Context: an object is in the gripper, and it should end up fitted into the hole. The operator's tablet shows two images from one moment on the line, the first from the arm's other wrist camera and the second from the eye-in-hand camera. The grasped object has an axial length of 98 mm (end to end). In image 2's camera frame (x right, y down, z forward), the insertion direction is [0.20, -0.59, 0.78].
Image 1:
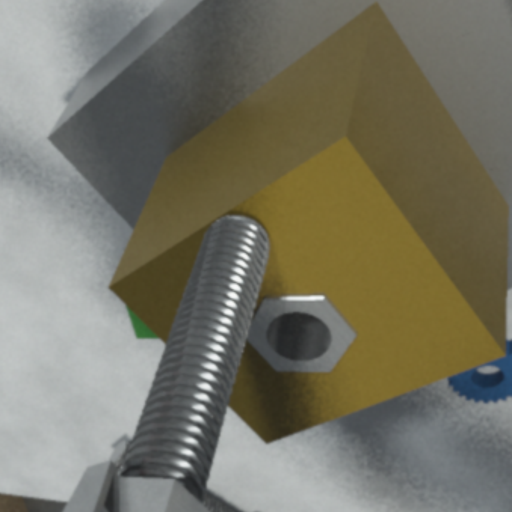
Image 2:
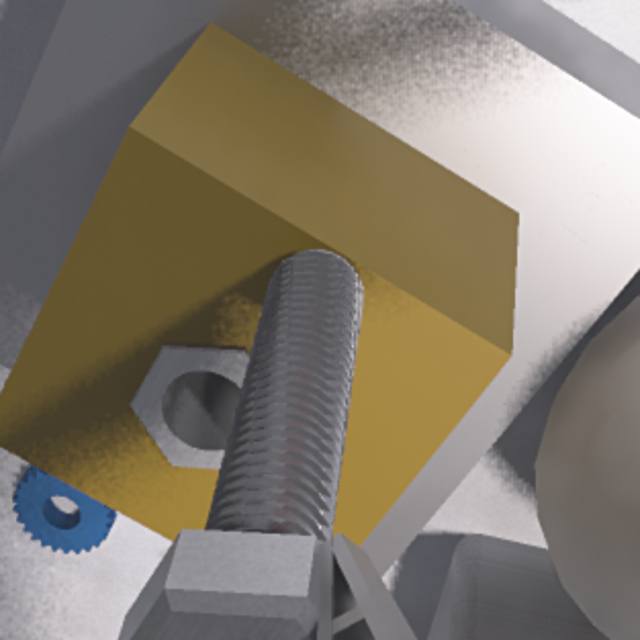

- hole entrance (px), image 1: (298, 337)
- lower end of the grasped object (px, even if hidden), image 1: (237, 243)
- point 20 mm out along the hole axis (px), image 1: (285, 392)
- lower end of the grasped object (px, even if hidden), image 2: (315, 292)
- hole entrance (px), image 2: (206, 411)
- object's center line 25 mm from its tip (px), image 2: (301, 363)
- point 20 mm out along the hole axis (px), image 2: (181, 471)
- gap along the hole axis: 0.6 mm
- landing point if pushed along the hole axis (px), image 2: (316, 290)
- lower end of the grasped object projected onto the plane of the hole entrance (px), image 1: (237, 242)
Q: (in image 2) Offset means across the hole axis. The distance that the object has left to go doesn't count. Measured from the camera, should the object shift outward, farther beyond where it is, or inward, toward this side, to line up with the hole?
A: Outward
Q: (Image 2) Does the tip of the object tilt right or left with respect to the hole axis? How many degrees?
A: left, 3°
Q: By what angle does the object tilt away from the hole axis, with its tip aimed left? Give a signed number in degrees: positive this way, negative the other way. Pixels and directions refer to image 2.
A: 3
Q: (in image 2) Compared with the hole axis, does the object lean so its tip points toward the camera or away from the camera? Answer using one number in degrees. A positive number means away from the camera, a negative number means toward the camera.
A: 1
